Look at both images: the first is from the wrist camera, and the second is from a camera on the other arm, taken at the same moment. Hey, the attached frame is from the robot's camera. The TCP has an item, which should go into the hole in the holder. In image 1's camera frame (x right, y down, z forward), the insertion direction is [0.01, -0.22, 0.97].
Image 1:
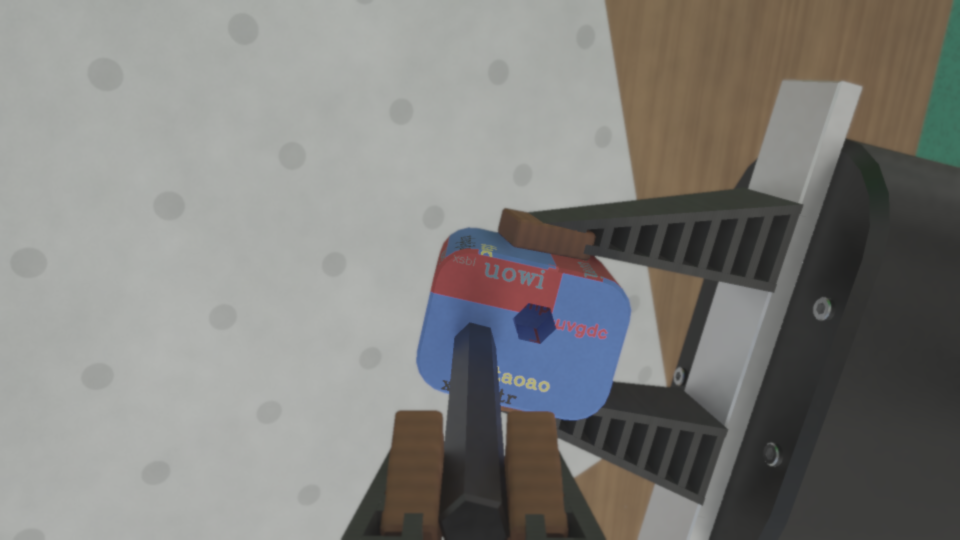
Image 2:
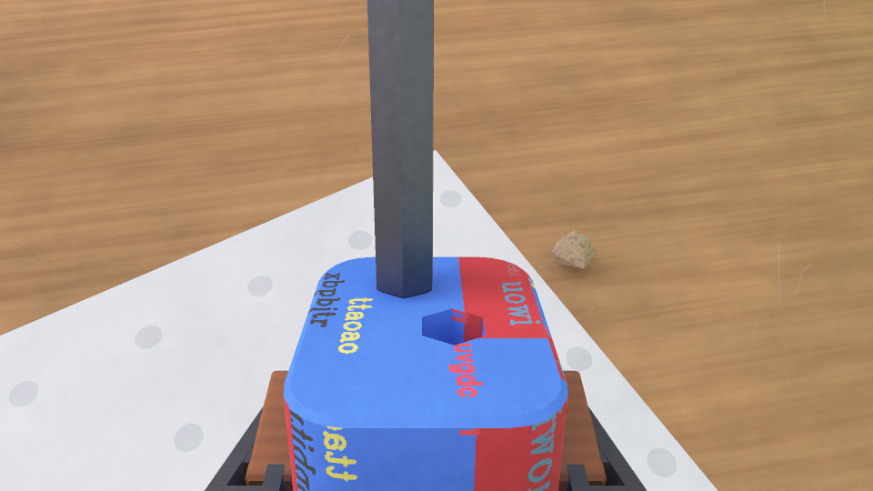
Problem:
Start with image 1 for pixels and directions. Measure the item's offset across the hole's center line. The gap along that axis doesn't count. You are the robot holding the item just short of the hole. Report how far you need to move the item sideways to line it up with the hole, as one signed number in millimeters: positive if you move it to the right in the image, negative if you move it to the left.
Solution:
+11.9 mm
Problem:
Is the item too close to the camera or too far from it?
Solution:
Too far
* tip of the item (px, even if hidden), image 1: (475,341)
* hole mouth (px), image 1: (534,323)
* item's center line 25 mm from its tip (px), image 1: (474,390)
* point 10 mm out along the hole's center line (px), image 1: (538,339)
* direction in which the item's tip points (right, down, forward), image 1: [0.01, -0.22, 0.97]
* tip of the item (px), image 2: (405,286)
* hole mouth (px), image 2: (453,326)
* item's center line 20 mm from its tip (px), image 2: (403,142)
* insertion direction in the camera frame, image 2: [0.00, 0.92, 0.40]
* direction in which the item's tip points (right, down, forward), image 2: [0.00, 0.92, 0.40]
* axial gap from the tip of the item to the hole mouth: 0.2 mm
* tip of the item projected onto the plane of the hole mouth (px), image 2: (405,287)
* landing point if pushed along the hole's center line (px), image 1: (475,341)
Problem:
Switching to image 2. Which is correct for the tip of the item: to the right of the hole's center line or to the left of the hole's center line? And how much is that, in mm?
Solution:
6.2 mm left
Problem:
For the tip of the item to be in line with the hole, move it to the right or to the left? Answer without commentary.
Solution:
right
